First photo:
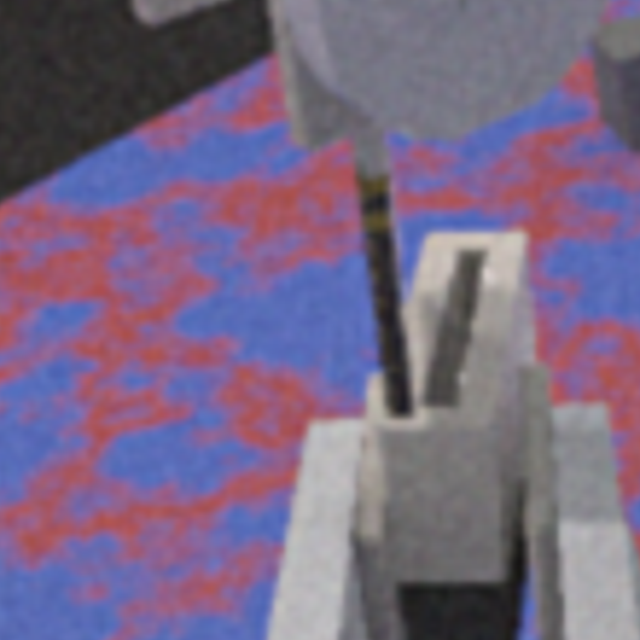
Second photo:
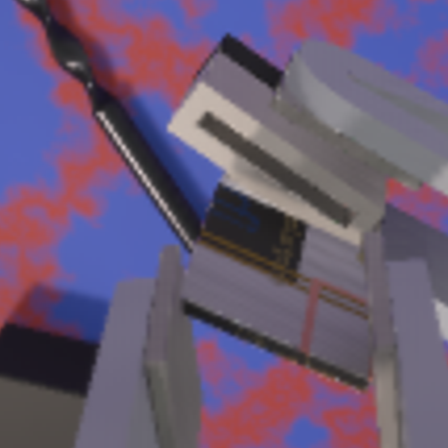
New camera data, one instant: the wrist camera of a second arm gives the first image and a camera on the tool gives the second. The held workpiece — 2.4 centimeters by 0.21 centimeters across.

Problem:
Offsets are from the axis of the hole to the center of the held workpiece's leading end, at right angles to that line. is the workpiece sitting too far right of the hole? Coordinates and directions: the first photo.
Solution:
no

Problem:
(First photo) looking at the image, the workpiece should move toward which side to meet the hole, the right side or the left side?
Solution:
the right side

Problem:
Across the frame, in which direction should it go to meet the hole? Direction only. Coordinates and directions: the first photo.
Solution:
right

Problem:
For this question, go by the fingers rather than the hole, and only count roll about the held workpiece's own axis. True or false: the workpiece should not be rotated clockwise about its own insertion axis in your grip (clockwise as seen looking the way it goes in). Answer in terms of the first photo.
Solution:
True

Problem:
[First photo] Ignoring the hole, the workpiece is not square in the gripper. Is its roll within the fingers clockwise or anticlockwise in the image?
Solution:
Clockwise

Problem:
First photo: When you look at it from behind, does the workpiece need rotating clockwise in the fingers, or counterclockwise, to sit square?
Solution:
counterclockwise

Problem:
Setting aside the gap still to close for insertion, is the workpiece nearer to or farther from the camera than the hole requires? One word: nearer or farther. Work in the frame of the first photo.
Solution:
nearer

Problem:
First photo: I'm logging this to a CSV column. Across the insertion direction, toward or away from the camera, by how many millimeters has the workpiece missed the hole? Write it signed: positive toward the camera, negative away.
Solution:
6

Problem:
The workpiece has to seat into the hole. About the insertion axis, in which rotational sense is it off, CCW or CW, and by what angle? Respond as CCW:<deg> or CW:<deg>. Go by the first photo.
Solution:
CCW:11

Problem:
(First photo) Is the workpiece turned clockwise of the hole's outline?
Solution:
No.

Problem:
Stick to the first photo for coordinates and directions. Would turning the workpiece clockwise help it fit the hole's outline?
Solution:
Yes.
